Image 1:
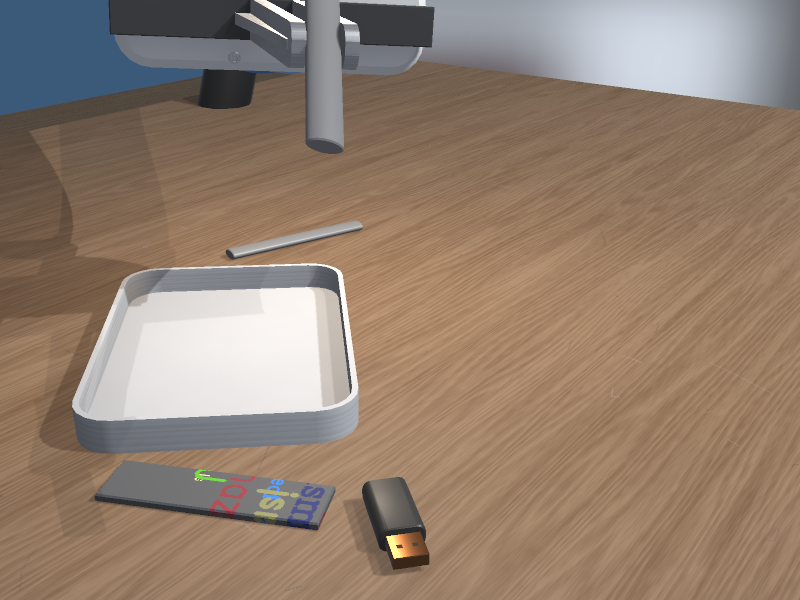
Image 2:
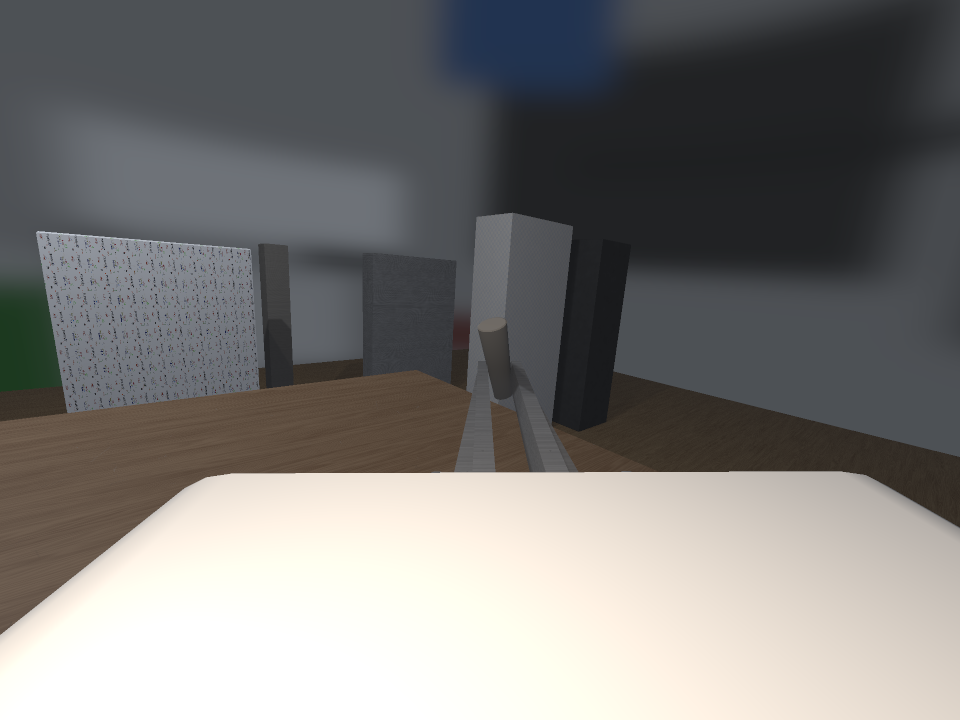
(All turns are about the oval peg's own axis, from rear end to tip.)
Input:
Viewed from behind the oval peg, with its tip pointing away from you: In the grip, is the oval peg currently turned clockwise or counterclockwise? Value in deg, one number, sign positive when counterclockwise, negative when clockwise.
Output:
12
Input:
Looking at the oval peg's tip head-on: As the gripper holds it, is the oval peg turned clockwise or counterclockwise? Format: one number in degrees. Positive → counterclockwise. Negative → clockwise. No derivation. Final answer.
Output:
-12
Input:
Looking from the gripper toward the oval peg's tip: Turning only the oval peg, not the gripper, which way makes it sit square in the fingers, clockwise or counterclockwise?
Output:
Clockwise
